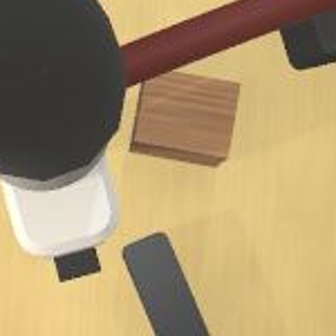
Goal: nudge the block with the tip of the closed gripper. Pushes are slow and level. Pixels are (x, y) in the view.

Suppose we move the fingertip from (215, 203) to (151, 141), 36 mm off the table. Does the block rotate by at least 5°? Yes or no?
Yes
